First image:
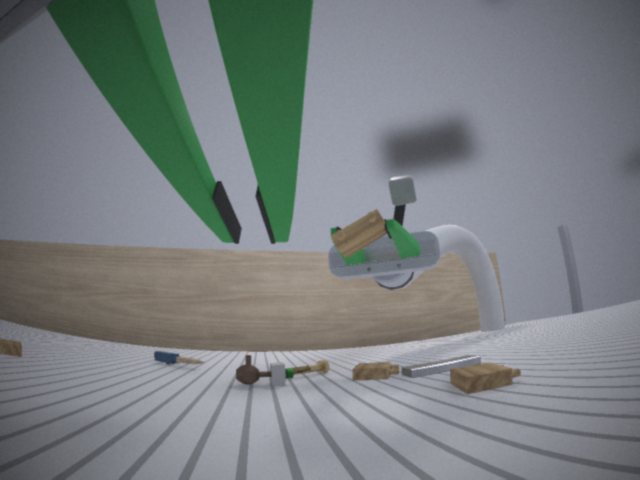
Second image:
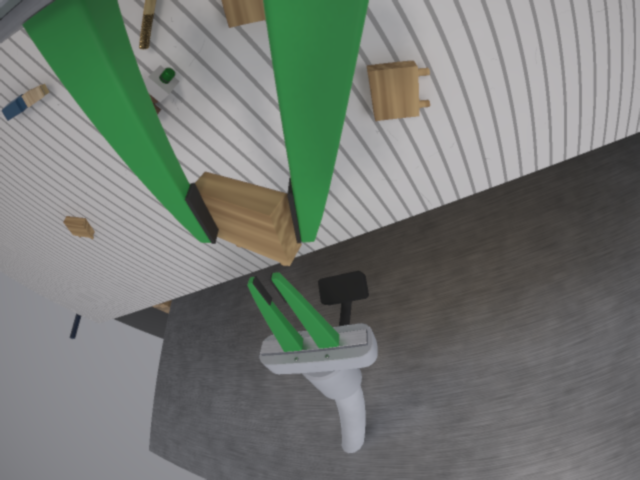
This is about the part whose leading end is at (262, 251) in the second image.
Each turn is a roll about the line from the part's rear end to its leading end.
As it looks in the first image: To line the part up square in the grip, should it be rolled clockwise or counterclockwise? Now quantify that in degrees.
clockwise, 25°

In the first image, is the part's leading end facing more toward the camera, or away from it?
toward
